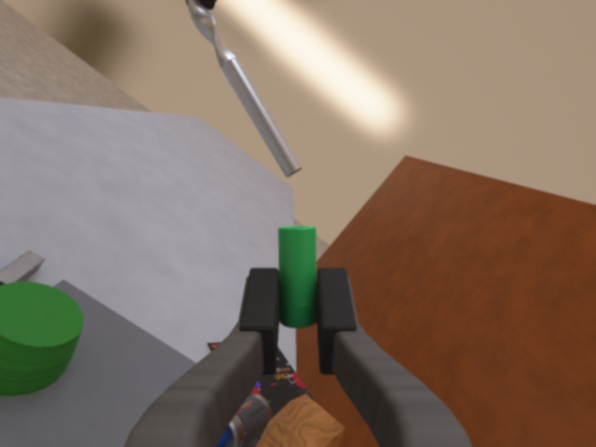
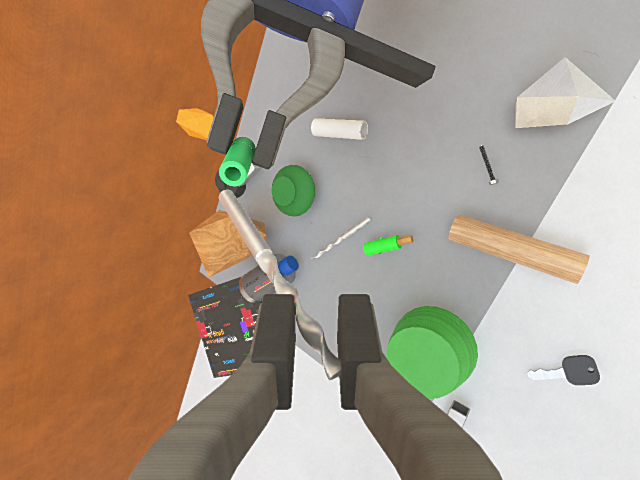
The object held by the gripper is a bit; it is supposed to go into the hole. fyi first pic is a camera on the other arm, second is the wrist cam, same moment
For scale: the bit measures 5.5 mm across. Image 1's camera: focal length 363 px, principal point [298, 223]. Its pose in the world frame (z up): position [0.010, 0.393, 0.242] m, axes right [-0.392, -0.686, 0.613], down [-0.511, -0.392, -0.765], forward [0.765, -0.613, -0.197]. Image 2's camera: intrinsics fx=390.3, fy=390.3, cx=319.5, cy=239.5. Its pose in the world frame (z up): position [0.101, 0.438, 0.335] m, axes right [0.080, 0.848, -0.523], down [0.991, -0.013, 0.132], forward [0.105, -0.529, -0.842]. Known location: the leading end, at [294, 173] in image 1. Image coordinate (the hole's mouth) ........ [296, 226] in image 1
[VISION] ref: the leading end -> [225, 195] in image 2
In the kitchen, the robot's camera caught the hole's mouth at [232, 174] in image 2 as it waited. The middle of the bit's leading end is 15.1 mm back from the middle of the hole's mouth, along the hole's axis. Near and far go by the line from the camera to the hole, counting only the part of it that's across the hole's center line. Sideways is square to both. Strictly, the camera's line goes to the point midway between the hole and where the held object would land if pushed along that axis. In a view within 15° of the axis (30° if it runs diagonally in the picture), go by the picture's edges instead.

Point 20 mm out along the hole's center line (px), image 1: [295, 155]
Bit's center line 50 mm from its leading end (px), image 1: [200, 14]
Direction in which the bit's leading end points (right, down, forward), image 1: [0.51, 0.85, 0.09]
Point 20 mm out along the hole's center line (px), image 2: [222, 198]
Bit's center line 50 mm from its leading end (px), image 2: [286, 290]
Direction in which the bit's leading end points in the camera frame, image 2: [-0.49, -0.60, 0.63]
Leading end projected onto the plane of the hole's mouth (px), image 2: [233, 177]
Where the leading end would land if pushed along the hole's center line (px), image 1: [295, 226]
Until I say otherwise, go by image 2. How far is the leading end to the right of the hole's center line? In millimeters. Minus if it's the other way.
0.5
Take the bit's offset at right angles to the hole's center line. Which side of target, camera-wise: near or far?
Far.
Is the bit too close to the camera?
No.
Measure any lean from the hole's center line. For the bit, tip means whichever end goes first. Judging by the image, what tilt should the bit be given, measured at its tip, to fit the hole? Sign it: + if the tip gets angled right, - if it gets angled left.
30°
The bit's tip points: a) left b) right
a
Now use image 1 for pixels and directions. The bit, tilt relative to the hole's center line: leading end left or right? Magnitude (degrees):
Right, 30 deg
